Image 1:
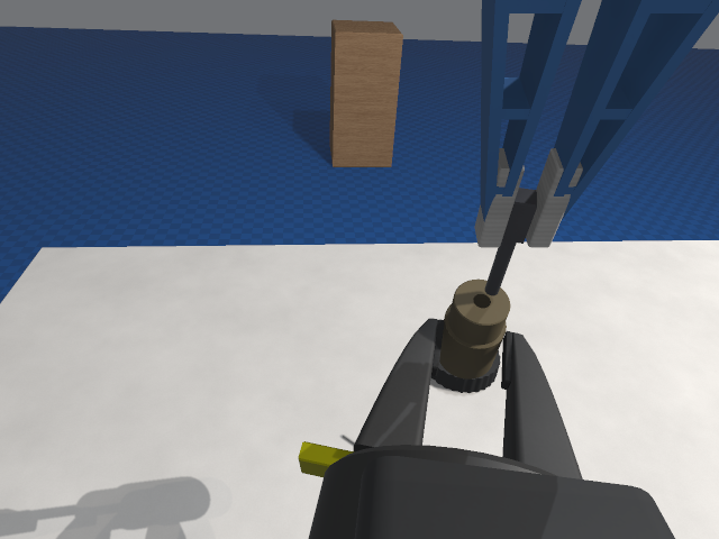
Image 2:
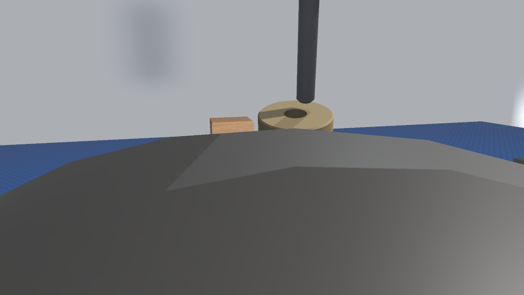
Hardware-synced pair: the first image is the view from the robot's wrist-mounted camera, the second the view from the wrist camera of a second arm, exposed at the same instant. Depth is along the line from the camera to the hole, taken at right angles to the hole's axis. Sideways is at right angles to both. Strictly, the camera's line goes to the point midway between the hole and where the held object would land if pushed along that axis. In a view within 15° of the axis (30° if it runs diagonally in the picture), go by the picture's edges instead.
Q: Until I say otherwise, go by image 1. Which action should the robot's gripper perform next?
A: Move the gripped rod 2.0 mm to the left and 3.5 mm nearer to the camera. Then slide it straight in.
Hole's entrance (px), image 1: (482, 301)
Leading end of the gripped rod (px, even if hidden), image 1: (491, 291)
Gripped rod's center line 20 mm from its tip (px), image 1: (503, 254)
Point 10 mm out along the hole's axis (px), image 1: (487, 284)
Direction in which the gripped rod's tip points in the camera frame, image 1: [-0.01, 0.63, 0.78]
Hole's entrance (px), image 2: (295, 113)
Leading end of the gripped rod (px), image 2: (305, 101)
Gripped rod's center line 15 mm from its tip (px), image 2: (307, 44)
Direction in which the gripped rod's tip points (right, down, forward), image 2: [0.02, 0.88, 0.47]
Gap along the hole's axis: 2.2 mm
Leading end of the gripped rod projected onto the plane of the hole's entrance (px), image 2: (305, 109)
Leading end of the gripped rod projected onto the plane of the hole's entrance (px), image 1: (489, 295)

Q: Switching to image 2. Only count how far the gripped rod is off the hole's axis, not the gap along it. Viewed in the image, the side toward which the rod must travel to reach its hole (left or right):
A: Left

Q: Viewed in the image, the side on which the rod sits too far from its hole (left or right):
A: Right
